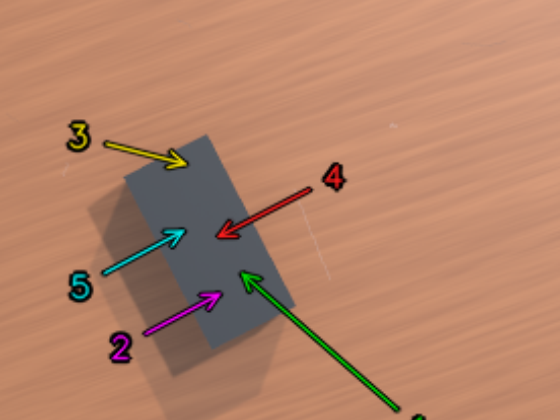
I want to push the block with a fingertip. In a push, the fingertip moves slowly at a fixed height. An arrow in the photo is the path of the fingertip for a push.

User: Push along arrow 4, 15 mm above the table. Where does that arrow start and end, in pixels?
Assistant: From (309, 189) to (219, 236)

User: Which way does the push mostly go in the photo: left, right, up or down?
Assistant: left

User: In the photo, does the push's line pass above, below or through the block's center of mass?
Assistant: Through it

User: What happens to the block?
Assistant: It slides along with almost no turn.
